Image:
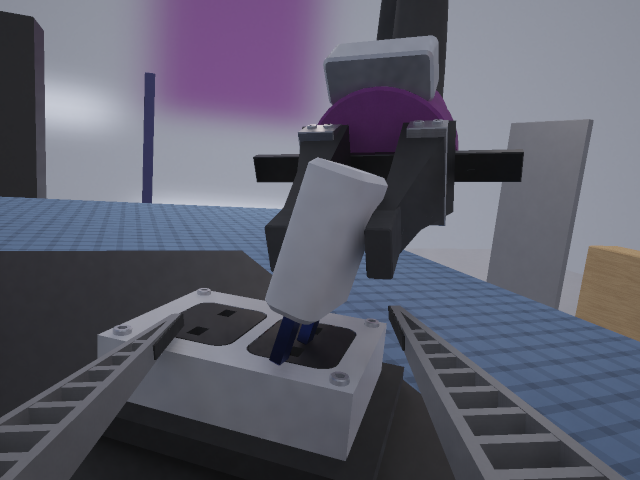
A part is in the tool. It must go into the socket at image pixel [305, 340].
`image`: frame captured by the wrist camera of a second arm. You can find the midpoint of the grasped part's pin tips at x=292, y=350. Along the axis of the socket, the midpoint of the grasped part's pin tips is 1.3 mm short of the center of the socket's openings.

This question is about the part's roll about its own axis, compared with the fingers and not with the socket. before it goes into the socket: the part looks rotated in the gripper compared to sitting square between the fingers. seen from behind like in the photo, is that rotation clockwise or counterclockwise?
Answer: clockwise
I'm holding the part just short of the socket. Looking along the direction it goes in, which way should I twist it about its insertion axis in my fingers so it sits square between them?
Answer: Counterclockwise
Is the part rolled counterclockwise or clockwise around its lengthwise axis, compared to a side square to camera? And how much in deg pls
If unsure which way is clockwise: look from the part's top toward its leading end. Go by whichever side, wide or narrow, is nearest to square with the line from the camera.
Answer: 16 degrees clockwise
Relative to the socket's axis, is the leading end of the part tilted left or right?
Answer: left
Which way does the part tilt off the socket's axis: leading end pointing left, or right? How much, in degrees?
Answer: 13 degrees left
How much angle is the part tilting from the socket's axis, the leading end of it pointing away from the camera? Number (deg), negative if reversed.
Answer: +1
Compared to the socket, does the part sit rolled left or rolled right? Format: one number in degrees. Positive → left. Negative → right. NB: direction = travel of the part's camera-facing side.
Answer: +4
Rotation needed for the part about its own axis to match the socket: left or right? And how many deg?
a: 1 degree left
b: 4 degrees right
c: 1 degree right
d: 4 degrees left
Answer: b
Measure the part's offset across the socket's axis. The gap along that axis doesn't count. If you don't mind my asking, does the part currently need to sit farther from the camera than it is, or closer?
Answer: farther
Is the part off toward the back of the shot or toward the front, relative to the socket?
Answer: Toward the front
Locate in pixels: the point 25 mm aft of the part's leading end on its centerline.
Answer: x=315, y=282
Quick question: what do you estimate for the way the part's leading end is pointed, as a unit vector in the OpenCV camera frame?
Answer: [-0.31, 0.93, 0.19]
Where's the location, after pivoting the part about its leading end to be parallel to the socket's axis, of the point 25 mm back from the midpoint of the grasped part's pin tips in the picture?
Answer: x=298, y=278
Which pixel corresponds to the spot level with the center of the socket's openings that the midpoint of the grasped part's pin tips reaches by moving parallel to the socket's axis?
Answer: x=292, y=353
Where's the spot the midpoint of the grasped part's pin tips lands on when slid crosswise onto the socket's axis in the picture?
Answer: x=305, y=336
